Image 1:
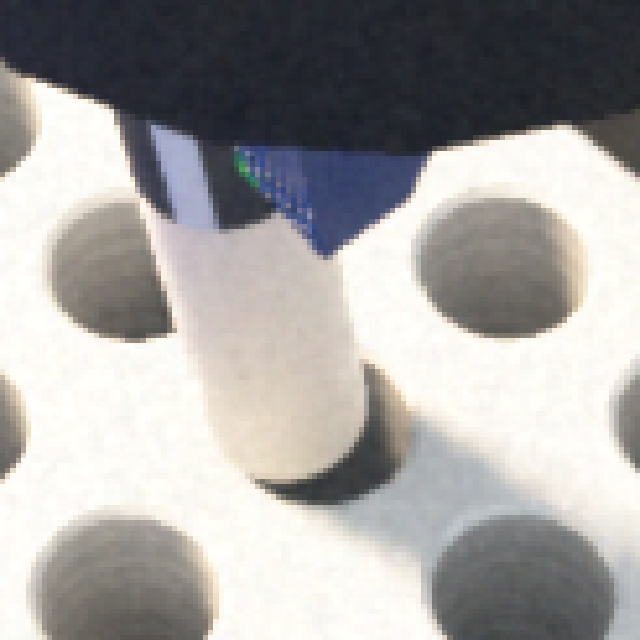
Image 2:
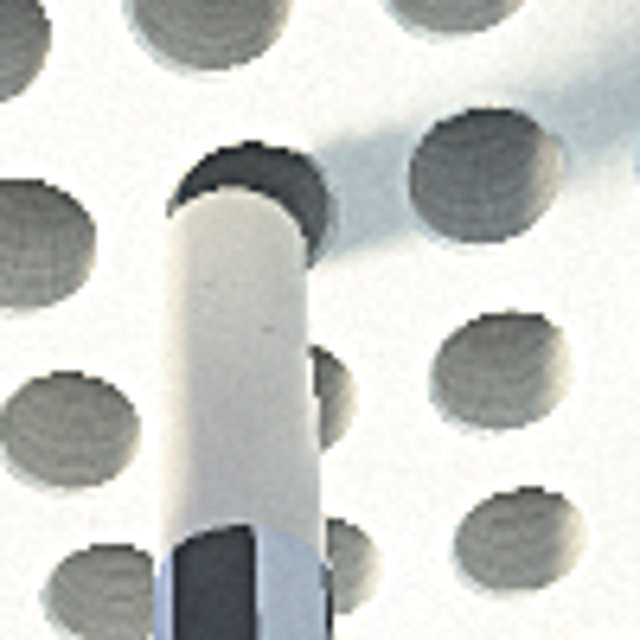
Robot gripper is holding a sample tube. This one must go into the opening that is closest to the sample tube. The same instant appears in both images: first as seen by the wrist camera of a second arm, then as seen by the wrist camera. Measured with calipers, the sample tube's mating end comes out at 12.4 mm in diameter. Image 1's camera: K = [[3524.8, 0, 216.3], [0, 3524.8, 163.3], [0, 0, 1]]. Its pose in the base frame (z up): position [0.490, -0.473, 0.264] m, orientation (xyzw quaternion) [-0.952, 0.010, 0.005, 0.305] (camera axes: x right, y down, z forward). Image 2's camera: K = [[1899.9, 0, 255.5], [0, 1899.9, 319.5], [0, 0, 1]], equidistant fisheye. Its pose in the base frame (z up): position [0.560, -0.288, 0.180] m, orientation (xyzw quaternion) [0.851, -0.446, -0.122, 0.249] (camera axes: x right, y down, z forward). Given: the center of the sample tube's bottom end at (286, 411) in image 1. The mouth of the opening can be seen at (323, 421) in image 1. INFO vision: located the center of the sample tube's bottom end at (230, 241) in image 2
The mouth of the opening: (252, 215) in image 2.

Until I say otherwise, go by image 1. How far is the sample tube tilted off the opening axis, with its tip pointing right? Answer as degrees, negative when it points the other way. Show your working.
Tip at (286, 411)
30 mm back along its center line: (239, 218)
If it were straight, that would be at (286, 180)
The difference has a component of 46.2 px left
At about 14.74 px/mm, that's 46.2 / 14.74 = 3.1 mm
Its back end leans asin(3.1 / 30) = 6° that way, so its tip points right
Final answer: 6
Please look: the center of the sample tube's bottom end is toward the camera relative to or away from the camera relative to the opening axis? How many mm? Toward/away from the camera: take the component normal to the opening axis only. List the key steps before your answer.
Image 1: tip at (286, 411), opening at (323, 421)
Image 2: tip at (230, 241), opening at (252, 215)
Let g be the gap along the axis, d the offset away from image 1's camera, and s the offset to the right in image 1
s ≈ -2.8 mm
In image 1 it looks 0.7 mm out along the axis: 0.52 g + 0.85 d + 0.01 s = 0.7
In image 2 it looks 2.2 mm out along the axis: 0.48 g - 0.54 d - 0.69 s = 2.2
Solving: g = 0.9 mm, d = 0.3 mm
Final answer: away, 0.3 mm
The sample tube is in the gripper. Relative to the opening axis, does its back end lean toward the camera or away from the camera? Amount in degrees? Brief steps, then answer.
Tip at (286, 411)
30 mm back along its center line: (239, 218)
If it were straight, that would be at (286, 180)
The difference has a component of 35.8 px toward the camera
At about 12.08 px/mm, that's 35.8 / 12.08 = 3.0 mm
Its back end leans asin(3.0 / 30) = 6° that way, so its tip points away from the camera
Final answer: toward, 6 degrees
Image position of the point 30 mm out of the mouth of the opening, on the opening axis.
(326, 192)
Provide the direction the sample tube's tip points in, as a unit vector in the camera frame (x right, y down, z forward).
[0.12, 0.50, 0.86]
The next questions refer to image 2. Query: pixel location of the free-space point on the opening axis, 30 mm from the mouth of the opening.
(258, 415)
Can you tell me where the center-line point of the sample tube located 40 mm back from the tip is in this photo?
(242, 590)
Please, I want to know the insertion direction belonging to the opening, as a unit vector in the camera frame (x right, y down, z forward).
[-0.01, -0.53, 0.85]
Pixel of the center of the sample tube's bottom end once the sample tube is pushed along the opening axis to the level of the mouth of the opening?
(230, 235)
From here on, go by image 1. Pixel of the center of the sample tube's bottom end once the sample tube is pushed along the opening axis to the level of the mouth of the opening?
(286, 417)
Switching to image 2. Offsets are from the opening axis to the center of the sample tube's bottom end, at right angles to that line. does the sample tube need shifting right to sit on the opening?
yes
